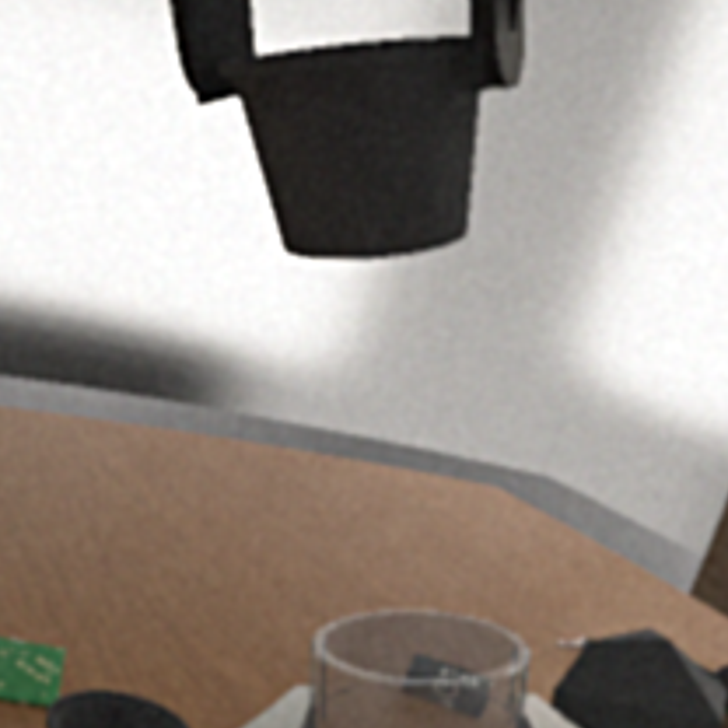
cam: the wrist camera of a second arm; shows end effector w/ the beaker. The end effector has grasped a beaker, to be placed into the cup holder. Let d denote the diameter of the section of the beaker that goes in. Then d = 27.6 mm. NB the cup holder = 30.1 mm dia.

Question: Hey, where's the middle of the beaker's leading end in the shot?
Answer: (374, 236)
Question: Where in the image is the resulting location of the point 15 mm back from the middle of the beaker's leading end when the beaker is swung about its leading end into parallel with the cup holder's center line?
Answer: (378, 140)
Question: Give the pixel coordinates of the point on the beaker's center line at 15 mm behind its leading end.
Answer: (365, 139)
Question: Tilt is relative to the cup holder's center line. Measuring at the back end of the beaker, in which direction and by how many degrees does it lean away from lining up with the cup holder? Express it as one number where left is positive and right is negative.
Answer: +7°
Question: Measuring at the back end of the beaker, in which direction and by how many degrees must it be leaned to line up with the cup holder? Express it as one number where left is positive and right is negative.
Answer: -7°
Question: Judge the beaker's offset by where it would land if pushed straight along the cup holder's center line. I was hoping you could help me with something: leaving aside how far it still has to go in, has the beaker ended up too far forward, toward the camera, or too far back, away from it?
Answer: back
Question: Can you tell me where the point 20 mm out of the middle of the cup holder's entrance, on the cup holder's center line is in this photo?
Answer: (426, 515)
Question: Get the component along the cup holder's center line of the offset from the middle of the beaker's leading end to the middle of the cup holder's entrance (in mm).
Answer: 61.2 mm
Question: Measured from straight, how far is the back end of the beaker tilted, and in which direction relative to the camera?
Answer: 18°, toward the camera
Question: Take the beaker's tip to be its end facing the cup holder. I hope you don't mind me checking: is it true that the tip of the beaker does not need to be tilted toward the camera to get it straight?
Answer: No
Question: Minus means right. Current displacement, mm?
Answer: 9.3 mm
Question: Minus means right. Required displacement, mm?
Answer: -9.3 mm
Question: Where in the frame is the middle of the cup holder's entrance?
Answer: (420, 642)
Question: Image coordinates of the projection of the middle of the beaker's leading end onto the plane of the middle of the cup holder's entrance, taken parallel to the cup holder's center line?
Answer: (361, 625)
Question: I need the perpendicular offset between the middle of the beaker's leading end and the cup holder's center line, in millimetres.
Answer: 11.9 mm
